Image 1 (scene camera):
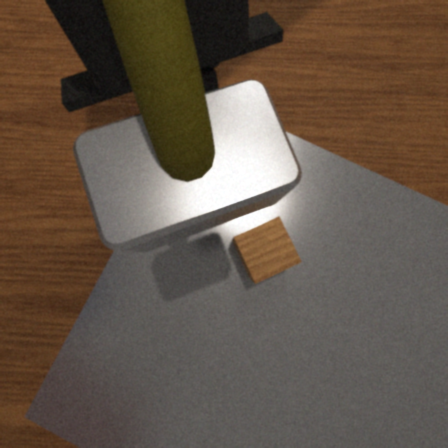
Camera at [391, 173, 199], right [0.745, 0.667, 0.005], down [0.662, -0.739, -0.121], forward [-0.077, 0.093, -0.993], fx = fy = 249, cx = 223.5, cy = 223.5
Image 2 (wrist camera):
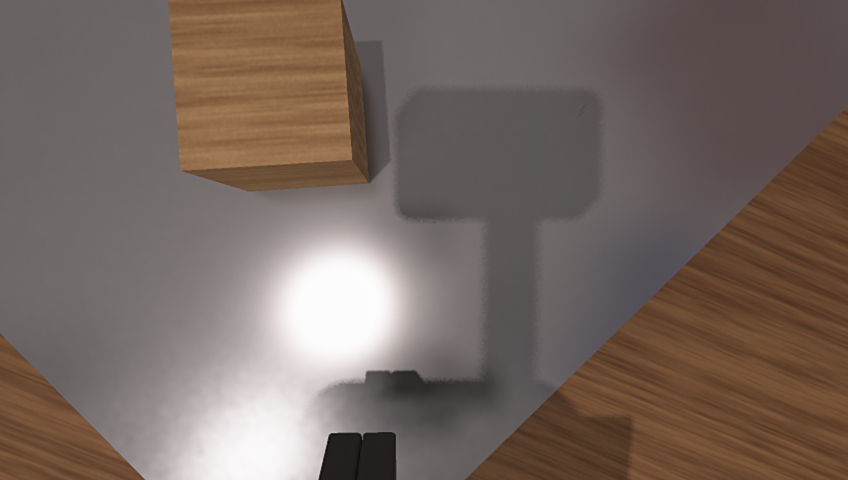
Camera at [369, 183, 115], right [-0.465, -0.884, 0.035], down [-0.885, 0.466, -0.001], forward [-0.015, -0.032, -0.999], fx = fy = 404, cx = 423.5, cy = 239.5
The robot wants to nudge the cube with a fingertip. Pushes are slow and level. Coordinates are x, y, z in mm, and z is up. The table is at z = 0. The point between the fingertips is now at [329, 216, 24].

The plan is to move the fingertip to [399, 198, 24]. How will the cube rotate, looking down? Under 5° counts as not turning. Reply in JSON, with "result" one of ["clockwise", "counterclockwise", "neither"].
{"result": "neither"}

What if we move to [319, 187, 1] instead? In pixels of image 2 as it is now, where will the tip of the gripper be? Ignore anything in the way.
[480, 402]
